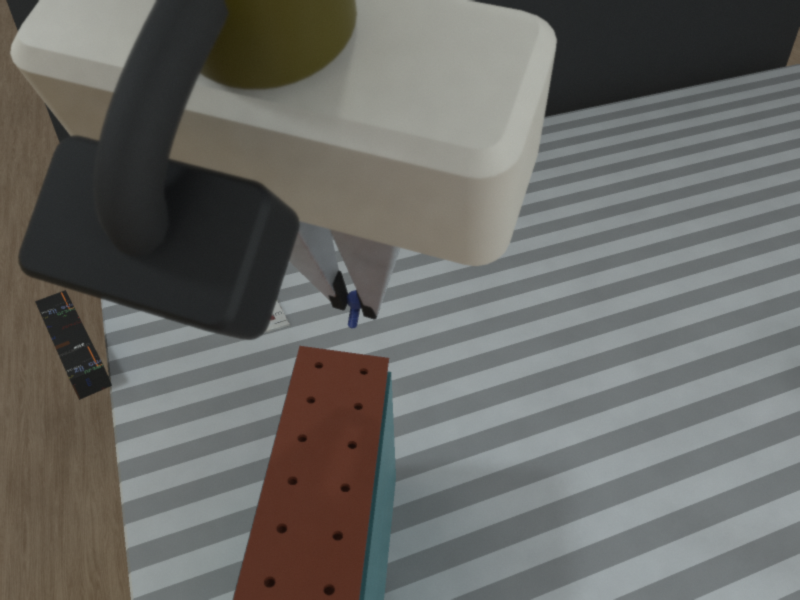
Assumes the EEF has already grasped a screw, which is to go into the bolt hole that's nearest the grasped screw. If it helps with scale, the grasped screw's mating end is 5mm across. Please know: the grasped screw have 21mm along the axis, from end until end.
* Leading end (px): (352, 325)
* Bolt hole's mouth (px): (358, 406)
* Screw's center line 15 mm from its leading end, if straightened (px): (354, 303)
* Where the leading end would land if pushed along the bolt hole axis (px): (345, 401)
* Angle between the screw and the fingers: 22°
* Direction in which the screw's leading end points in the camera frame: [-0.16, 0.67, 0.73]
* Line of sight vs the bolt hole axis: 40°
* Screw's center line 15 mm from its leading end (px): (355, 305)

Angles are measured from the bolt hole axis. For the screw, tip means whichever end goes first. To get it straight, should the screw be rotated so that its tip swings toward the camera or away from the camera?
Toward the camera

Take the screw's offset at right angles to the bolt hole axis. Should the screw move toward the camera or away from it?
toward
